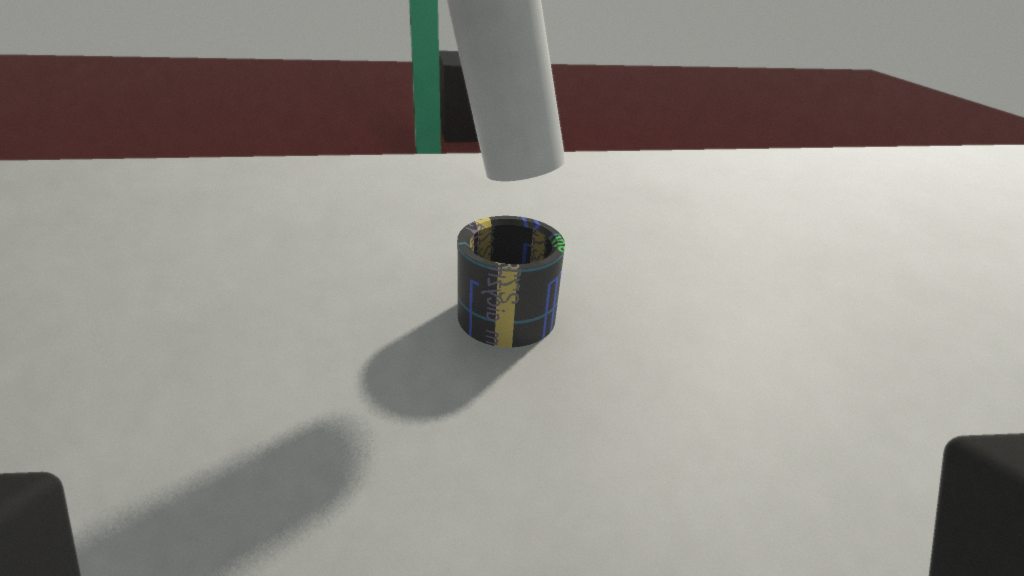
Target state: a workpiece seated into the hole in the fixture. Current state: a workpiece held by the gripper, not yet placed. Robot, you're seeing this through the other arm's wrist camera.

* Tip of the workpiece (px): [525, 167]
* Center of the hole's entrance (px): [511, 239]
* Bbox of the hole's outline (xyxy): [469, 220, 552, 261]
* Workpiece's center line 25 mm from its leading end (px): [512, 98]
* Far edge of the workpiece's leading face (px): [526, 156]
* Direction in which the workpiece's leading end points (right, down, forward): [0.19, 0.87, 0.46]
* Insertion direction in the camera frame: [-0.06, 0.83, 0.55]
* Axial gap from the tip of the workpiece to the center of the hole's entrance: 33 mm
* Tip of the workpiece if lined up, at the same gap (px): [516, 163]
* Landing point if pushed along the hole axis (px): [519, 244]
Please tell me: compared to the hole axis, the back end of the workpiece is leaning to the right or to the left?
Left
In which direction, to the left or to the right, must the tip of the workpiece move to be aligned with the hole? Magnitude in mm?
4 mm left
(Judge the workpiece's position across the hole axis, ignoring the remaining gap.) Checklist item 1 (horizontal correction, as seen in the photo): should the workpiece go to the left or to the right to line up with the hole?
Left
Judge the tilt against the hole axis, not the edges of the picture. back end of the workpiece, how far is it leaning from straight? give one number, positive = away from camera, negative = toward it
+5.2°
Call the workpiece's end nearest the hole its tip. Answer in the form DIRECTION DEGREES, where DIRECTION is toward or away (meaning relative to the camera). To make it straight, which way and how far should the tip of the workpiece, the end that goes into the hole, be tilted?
away 5.2
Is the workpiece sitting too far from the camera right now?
No
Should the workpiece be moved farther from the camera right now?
Yes
